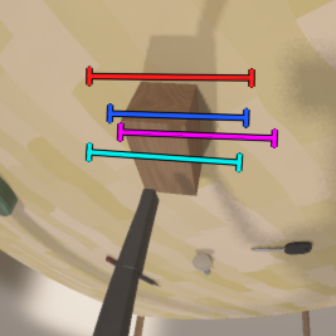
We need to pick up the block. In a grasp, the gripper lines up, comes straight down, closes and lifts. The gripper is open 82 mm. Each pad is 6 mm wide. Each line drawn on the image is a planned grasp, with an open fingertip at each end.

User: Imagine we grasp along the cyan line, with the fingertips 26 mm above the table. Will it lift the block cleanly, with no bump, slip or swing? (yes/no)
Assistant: yes
